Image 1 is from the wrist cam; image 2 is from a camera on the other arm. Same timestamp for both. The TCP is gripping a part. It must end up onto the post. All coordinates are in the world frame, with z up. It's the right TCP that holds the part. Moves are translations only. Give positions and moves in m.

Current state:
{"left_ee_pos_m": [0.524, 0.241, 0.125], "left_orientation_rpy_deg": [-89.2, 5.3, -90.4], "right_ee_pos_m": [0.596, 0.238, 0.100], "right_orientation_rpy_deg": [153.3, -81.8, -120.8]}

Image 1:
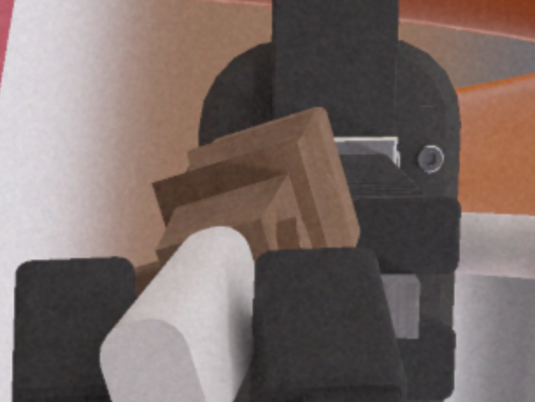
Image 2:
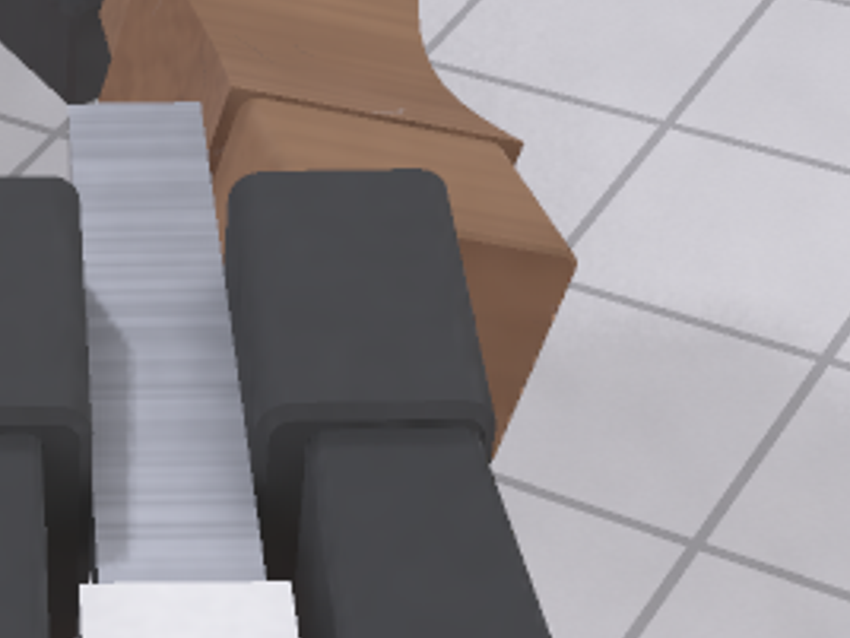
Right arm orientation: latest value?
[153.3, -81.8, -120.8]
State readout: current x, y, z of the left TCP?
[0.524, 0.241, 0.125]
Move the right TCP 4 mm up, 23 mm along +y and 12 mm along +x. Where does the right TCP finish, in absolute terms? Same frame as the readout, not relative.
[0.608, 0.261, 0.104]
